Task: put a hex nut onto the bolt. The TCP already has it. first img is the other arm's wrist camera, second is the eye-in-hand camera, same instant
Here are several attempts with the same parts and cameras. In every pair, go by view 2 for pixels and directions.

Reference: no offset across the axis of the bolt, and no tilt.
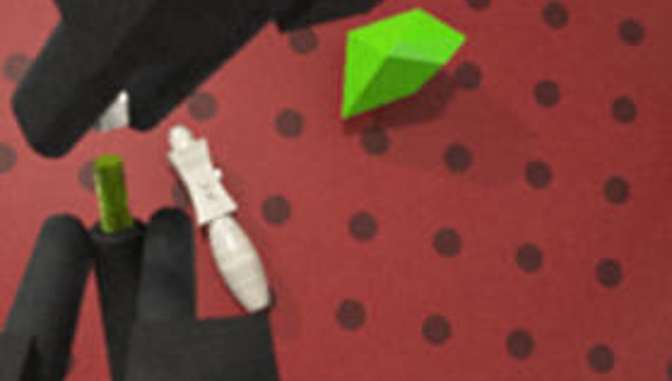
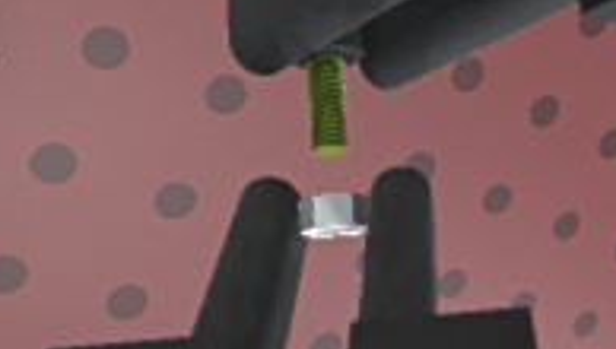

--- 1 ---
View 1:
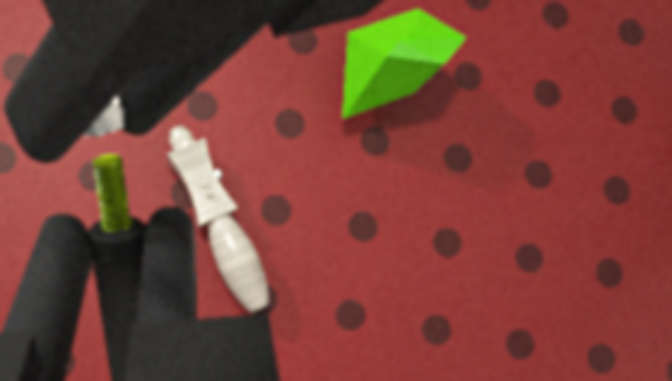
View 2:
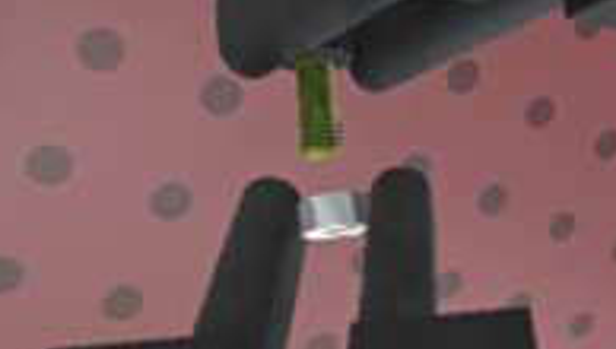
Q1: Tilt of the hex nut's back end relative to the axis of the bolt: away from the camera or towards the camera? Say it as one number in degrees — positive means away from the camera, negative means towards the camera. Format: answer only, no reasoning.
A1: -1

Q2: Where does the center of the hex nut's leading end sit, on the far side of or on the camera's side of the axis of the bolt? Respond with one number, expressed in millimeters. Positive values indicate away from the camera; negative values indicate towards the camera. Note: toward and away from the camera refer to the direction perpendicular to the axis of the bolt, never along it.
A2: -1
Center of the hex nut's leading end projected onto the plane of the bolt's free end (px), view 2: [330, 152]

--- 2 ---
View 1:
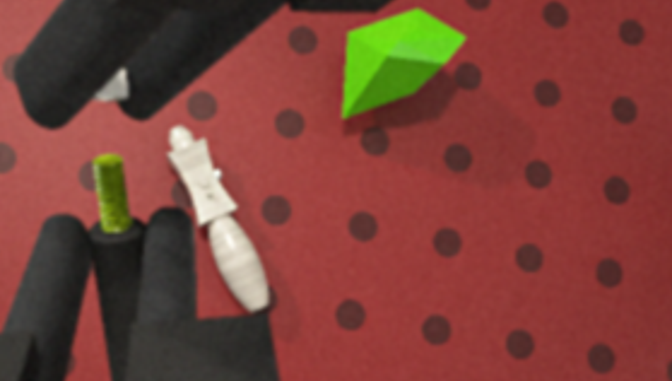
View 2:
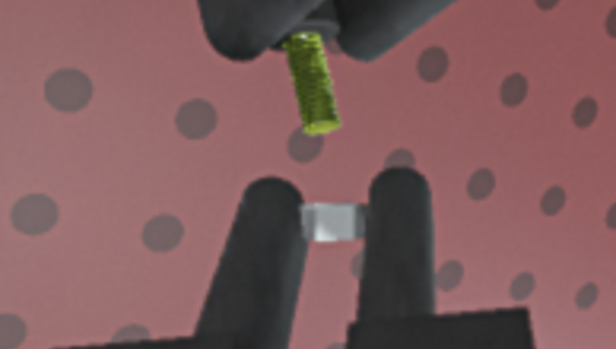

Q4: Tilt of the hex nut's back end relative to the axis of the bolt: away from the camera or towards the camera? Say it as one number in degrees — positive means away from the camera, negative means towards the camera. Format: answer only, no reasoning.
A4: 14

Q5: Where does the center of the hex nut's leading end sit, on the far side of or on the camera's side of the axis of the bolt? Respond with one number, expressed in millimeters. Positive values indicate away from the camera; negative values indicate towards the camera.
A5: 1
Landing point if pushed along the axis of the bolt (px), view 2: [318, 131]

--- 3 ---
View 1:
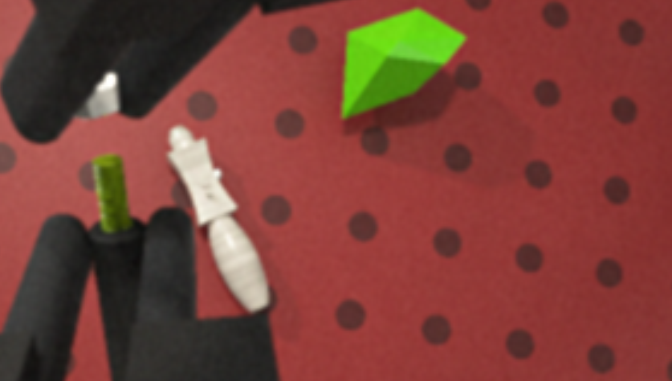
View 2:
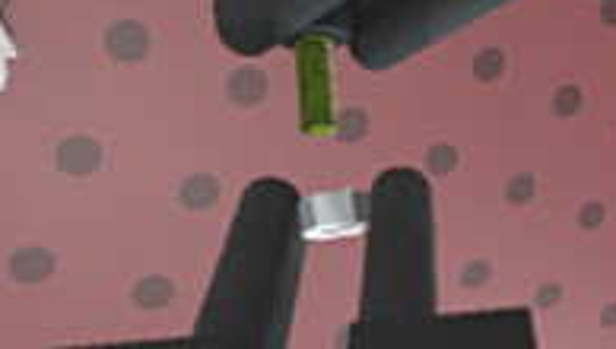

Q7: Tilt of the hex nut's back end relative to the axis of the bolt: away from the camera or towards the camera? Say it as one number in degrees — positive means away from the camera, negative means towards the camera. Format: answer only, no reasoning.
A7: -3

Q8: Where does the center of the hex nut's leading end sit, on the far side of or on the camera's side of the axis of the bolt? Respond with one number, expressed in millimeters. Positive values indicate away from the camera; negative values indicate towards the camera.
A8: 0
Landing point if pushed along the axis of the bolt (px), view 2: [328, 131]
